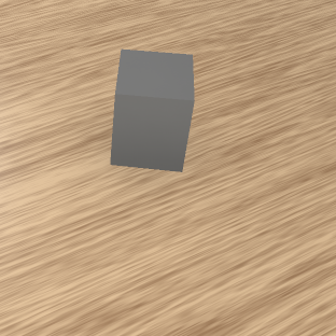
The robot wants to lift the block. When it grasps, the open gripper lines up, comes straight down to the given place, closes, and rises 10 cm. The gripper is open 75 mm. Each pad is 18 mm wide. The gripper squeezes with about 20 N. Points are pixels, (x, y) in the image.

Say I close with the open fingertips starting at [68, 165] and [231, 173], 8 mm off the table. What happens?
A finger catches its edge, and pushes it aside.
